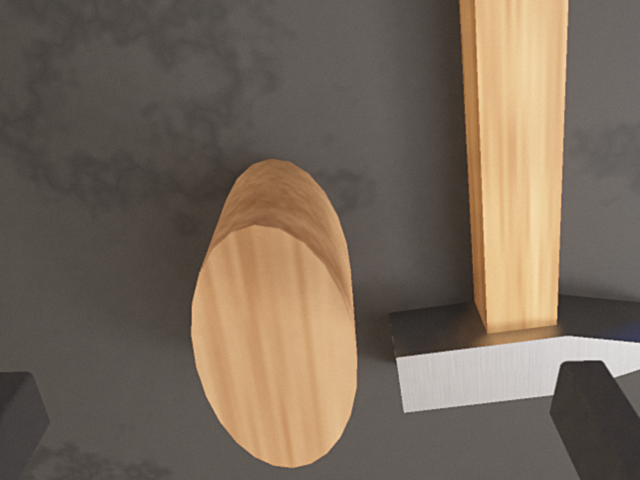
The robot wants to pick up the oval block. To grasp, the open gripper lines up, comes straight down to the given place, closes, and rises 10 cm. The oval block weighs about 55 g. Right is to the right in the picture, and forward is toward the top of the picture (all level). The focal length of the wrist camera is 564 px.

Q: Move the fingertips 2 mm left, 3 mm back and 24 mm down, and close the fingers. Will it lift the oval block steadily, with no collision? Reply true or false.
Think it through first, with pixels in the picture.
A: Open fingertips: [80, 339] and [510, 330]
Their height above the table: 33 mm
Way in: clear.
The fingers overlap it by 6 mm from their tips.
Width at the pads: 39 mm
Once gripped, the pads press on it head-on.
Weight: about 55 g
Center of mass: [281, 314], 4 mm horizontally from the middle of where it's gripped
The pads can hold that.
Answer: true
